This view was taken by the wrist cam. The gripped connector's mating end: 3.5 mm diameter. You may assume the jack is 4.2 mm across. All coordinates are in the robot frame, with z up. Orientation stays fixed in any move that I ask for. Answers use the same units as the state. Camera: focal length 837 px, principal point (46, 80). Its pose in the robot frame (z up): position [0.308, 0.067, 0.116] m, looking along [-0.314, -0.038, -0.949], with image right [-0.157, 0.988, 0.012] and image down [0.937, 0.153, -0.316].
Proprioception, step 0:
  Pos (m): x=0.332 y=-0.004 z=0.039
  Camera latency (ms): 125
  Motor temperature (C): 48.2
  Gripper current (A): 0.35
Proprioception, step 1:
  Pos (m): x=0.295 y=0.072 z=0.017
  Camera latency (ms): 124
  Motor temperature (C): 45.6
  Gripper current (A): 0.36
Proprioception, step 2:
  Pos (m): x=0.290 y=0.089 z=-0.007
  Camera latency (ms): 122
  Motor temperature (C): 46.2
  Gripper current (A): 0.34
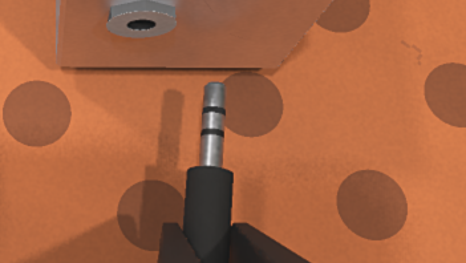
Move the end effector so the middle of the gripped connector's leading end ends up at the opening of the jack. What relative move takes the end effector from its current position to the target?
x=-0.002 y=-0.013 z=0.013
